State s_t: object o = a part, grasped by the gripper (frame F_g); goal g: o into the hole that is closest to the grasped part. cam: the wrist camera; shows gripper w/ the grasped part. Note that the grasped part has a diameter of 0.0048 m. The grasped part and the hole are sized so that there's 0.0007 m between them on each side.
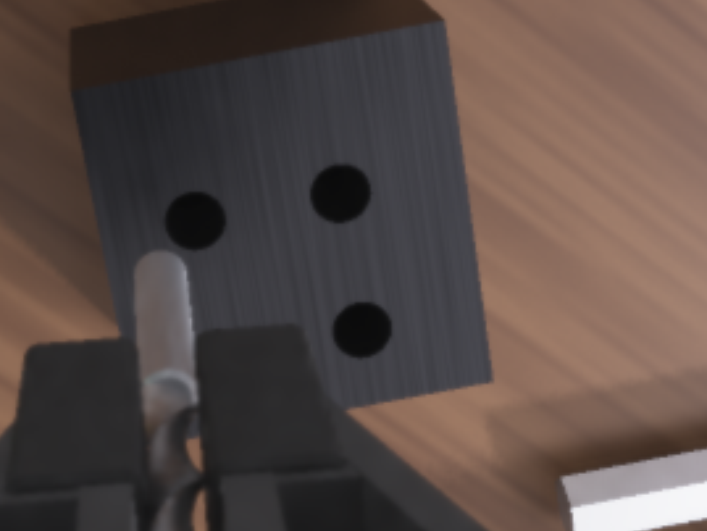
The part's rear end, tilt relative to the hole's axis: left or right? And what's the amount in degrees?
left, 2 degrees

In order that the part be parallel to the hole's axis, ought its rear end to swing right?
yes

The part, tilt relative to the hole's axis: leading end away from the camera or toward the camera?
toward

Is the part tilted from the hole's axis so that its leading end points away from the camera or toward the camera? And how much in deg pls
toward, 3 degrees

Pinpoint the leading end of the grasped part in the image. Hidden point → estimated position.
[160, 272]

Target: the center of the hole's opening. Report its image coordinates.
[195, 221]

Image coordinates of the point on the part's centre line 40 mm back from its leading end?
[174, 473]

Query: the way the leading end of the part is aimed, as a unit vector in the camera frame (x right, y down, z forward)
[-0.03, -0.37, 0.93]

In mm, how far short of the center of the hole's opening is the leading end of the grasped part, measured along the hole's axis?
13 mm

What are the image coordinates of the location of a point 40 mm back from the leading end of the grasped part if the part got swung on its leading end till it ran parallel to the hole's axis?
[187, 444]

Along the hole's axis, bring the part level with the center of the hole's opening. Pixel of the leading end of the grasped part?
[153, 231]
